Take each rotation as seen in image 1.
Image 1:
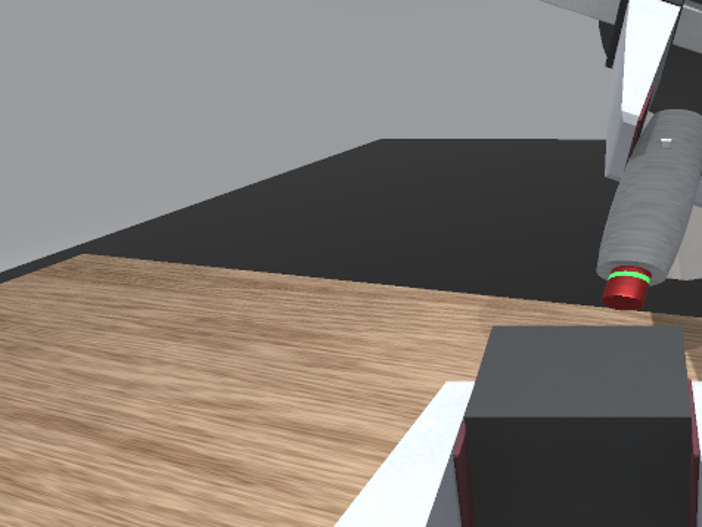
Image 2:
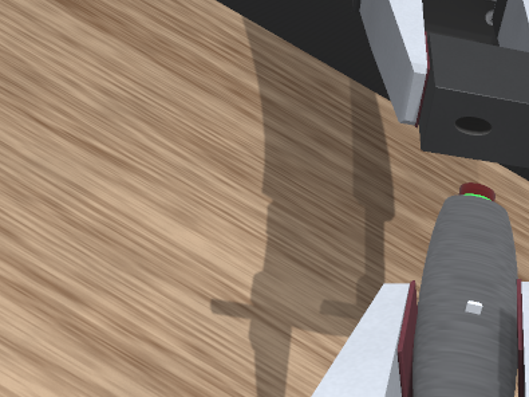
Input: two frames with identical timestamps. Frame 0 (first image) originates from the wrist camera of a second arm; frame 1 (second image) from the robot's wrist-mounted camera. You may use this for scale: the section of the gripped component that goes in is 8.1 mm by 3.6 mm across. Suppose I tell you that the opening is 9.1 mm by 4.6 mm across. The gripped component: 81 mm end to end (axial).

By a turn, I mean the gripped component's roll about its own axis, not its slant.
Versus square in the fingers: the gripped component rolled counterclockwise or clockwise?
Counterclockwise

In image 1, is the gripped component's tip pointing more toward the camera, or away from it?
Toward
